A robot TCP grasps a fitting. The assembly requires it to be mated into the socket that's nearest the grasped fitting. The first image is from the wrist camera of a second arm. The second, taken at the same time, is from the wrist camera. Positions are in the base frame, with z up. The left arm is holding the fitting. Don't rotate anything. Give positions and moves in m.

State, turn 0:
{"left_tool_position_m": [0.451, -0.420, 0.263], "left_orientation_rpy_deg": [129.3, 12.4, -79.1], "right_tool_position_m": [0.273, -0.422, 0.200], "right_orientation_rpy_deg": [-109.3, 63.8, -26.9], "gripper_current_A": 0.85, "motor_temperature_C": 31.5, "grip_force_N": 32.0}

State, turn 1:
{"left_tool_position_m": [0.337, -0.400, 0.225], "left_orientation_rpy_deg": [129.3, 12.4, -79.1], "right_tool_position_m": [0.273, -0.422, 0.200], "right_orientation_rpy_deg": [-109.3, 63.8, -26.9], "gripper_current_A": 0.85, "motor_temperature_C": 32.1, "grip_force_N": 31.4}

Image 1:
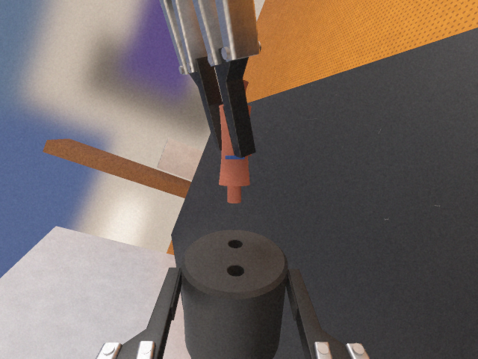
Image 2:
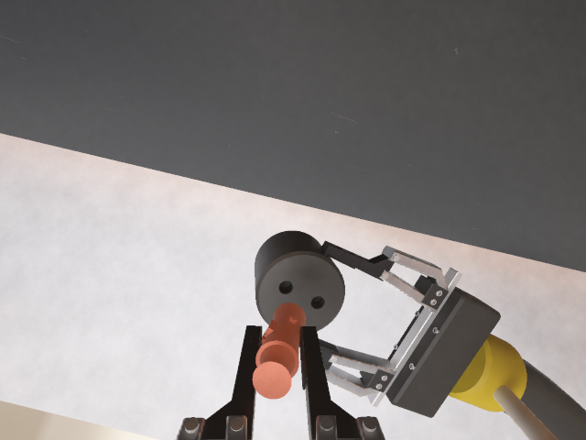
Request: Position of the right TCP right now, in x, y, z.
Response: [0.273, -0.422, 0.200]
